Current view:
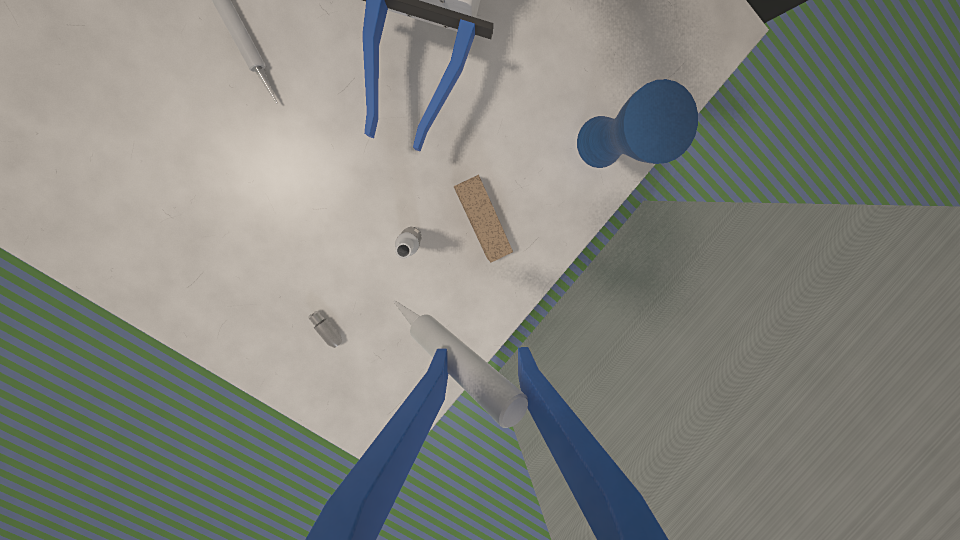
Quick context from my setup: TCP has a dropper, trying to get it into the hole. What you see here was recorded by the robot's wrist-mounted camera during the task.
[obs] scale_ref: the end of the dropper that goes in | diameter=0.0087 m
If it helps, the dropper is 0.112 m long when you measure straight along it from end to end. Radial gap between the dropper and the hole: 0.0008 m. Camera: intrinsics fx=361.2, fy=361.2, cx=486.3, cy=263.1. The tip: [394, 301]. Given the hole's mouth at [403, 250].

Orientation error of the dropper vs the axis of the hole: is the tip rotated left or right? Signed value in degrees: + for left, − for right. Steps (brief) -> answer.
Tip at [394, 301]
50 mm back along its center line: [435, 339]
If it were straight, that would be at [383, 330]
The difference has a component of 50.6 px right
At about 2.03 px/mm, that's 50.6 / 2.03 = 24.9 mm
Its tail end leans asin(24.9 / 50) = 30° that way, so its tip points left
=> +30

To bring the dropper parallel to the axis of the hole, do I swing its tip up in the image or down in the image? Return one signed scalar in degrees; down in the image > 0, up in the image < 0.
+10

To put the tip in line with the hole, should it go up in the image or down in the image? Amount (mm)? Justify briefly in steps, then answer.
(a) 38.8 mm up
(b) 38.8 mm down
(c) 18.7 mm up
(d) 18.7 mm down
Tip at [394, 301], hole at [403, 250]
Gap along the axis ≈ 88.5 mm
Pushed straight in, it lands at [405, 272]
Its miss has a component of 21.7 px down in the image
Scale that way ≈ 1.16 px/mm
Offset = 21.7 / 1.16 = 18.7 mm
=> c
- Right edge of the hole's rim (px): [409, 250]
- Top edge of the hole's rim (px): [403, 244]
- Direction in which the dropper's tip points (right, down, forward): [-0.61, -0.31, 0.73]
